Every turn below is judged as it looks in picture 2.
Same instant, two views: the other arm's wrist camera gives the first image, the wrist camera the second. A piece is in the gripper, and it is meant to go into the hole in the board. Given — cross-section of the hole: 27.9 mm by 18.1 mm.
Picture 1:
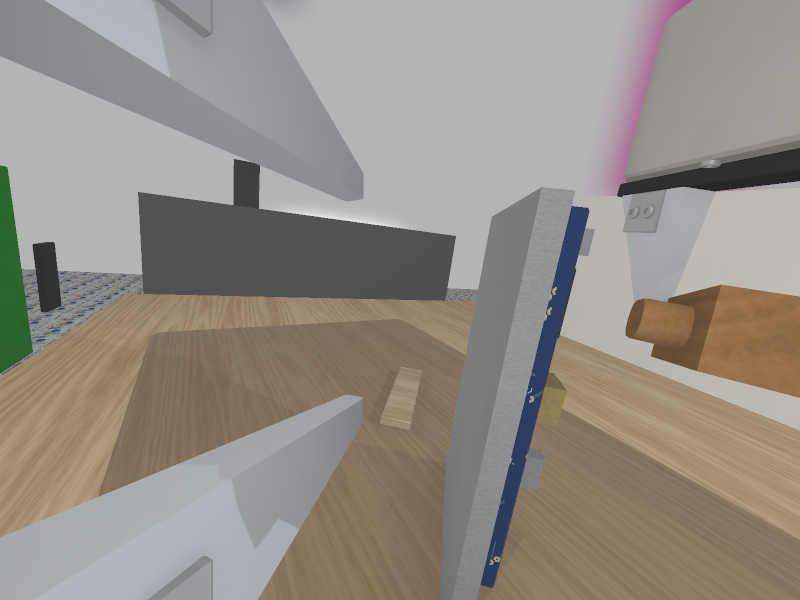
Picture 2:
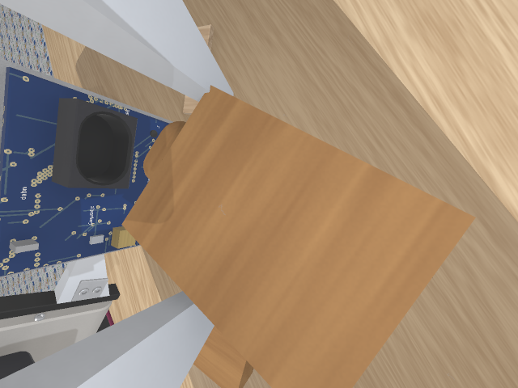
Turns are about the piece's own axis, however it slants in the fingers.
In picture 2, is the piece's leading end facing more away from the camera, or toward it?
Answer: Away
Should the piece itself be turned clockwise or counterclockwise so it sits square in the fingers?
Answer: Counterclockwise
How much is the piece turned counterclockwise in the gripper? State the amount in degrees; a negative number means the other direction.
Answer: -12
